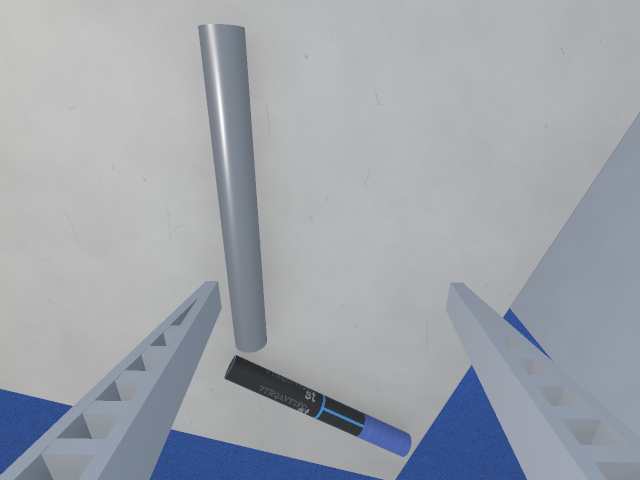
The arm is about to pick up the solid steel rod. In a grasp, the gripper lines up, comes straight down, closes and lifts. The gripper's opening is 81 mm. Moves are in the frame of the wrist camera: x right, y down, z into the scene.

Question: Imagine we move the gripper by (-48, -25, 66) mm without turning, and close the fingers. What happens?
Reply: It's held firmly, and lifts cleanly.
